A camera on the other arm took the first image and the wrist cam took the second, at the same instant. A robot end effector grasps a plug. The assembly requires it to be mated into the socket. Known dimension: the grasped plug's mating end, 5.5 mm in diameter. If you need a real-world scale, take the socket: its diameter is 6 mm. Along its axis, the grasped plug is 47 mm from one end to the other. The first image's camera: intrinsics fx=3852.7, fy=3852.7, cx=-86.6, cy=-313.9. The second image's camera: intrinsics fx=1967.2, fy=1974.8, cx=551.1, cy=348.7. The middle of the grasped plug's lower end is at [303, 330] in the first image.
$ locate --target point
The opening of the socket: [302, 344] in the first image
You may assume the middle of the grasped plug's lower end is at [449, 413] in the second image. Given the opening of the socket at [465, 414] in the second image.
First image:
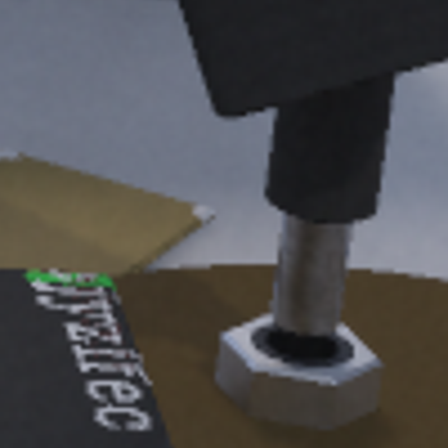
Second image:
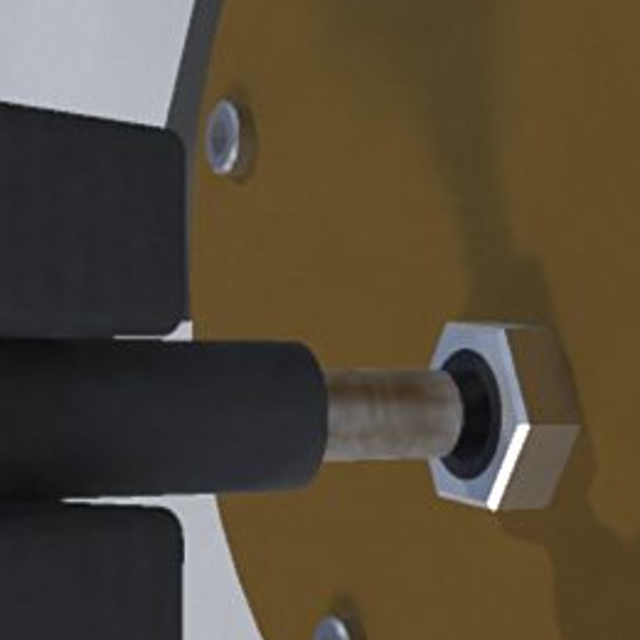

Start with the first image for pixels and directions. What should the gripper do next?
It's lined up and straight, so guide it straight in.

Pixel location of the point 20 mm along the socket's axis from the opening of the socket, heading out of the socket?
[334, 109]

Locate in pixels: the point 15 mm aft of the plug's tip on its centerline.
[327, 153]

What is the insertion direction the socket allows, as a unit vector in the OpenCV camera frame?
[-0.10, 0.96, 0.25]

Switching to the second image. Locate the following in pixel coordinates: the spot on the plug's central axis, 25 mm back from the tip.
[67, 418]

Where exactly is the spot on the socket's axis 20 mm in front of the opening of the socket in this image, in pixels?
[172, 417]

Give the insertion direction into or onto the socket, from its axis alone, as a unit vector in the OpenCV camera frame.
[0.82, 0.01, 0.58]

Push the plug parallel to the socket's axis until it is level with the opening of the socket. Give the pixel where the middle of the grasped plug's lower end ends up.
[466, 413]

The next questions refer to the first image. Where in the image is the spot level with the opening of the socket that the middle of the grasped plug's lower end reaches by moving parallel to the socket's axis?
[301, 345]
